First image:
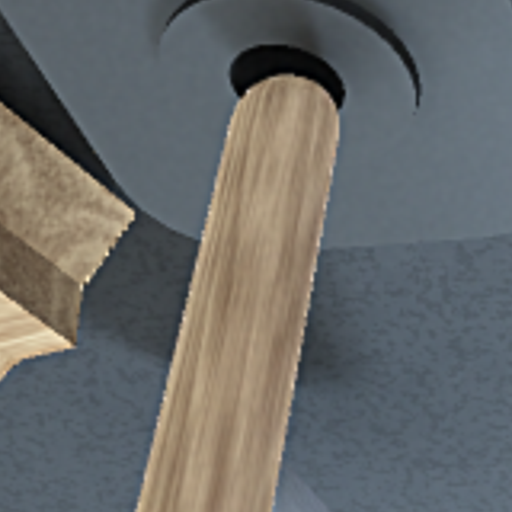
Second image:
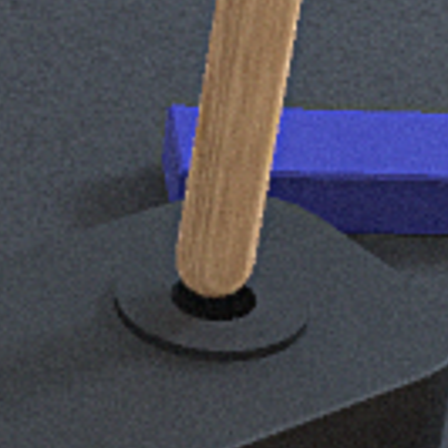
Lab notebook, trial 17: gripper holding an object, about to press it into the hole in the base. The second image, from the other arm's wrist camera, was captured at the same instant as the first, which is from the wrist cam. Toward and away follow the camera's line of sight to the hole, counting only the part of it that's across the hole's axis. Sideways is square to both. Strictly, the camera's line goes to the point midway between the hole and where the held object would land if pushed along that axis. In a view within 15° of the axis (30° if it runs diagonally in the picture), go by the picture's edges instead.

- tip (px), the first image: (294, 85)
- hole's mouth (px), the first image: (287, 84)
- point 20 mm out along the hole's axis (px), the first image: (206, 296)
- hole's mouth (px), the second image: (213, 297)
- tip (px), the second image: (209, 292)
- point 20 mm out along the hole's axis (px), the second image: (232, 131)
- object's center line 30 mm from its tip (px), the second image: (254, 23)
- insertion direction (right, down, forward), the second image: [-0.06, 0.74, 0.67]
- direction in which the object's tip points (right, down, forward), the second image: [-0.13, 0.81, 0.57]
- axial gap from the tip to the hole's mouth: 0.3 mm
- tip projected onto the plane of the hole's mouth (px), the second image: (208, 294)
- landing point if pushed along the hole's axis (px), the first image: (295, 83)
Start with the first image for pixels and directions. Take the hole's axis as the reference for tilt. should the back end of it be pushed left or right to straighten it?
left
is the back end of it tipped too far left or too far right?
right
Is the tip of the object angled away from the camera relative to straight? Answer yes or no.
no
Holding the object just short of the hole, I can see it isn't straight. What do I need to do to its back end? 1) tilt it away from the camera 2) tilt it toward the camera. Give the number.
2
